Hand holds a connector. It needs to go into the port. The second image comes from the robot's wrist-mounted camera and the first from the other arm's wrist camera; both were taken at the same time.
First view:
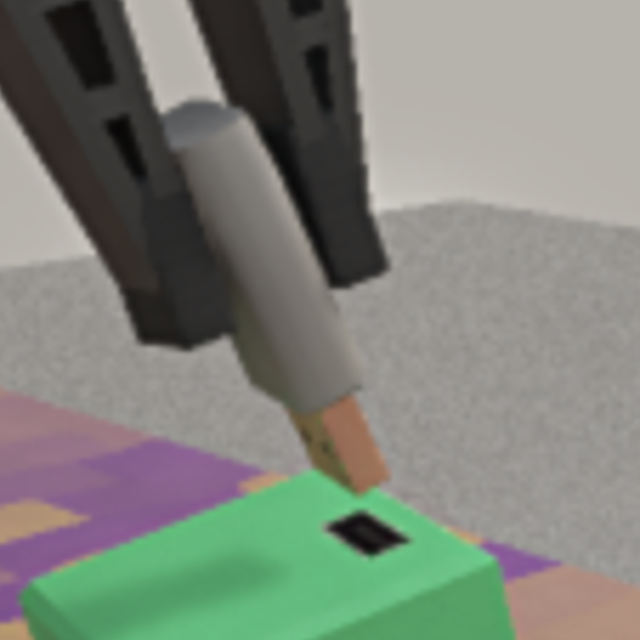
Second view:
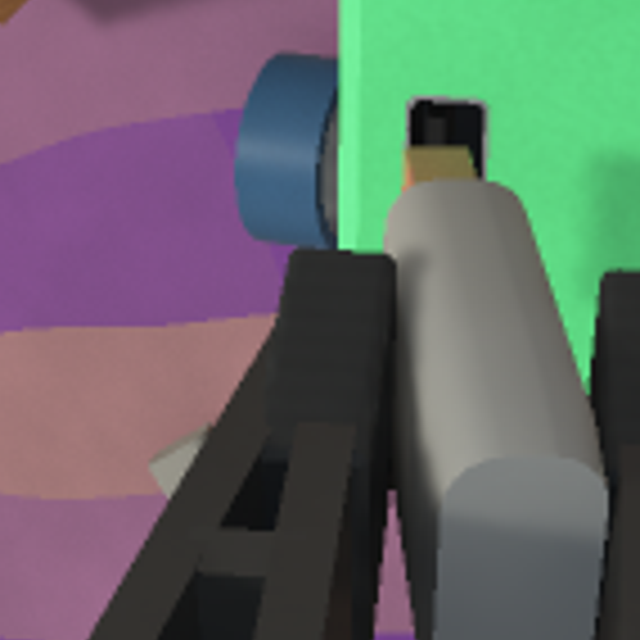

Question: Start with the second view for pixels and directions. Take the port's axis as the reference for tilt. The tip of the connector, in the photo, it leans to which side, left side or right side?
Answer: left
